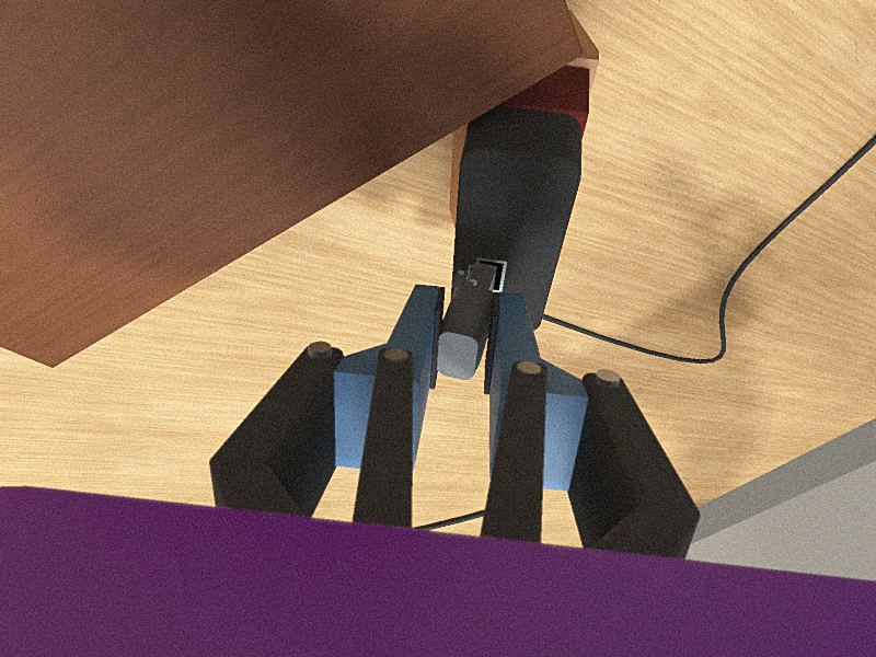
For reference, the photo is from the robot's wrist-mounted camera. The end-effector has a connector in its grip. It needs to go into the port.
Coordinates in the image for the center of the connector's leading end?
(483, 279)
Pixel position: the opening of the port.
(489, 275)
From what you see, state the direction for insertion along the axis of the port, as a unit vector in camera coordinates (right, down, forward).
[0.16, -0.79, 0.60]
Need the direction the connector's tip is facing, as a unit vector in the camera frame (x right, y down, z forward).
[0.25, -0.62, 0.74]
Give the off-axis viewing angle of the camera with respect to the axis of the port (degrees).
47 degrees
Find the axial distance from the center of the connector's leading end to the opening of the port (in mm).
2 mm
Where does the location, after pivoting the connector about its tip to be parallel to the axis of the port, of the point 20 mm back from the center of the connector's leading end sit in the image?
(475, 332)
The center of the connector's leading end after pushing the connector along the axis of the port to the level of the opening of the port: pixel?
(484, 275)
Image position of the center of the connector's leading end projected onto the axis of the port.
(489, 279)
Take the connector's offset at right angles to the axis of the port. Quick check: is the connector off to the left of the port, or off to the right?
It's off to the left.
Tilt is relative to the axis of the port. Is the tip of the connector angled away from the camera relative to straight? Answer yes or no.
yes
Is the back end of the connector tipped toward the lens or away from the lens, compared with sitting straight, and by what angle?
Toward the lens, 13°
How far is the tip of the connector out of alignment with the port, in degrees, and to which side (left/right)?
6 degrees, right
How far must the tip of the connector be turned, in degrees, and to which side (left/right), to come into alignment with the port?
6 degrees, left
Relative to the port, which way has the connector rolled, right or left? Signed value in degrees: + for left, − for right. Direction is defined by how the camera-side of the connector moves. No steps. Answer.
0
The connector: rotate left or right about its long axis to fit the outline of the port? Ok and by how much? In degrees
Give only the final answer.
0 degrees
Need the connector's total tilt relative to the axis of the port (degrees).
14 degrees
